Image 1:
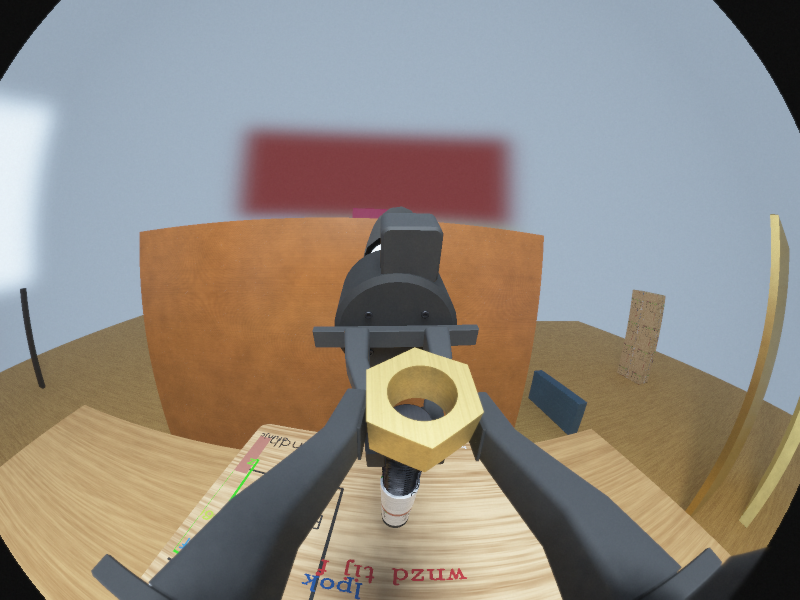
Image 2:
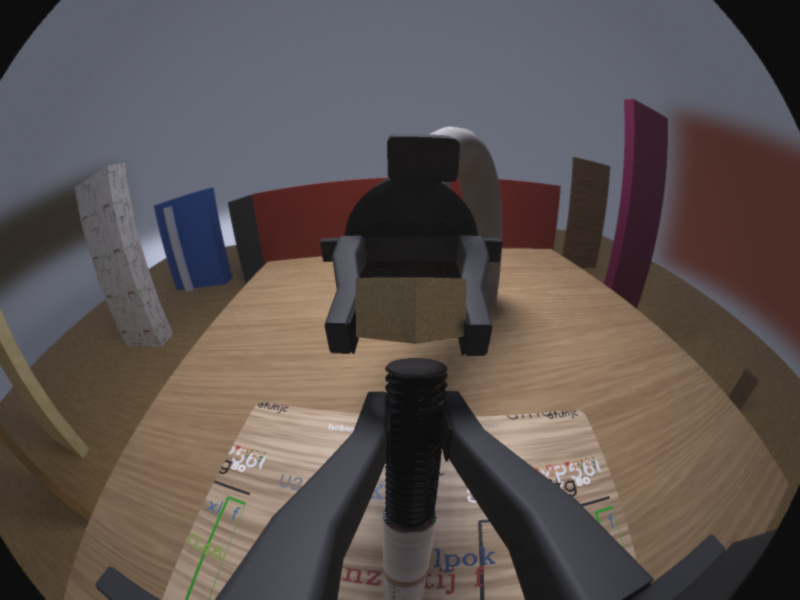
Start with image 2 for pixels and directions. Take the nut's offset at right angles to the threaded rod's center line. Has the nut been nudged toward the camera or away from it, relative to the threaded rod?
Away from it
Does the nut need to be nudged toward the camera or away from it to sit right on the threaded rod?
Toward it
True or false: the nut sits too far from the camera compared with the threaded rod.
True
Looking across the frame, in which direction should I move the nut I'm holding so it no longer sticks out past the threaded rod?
To the right.
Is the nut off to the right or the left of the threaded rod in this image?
The left
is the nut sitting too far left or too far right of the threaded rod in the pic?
too far left
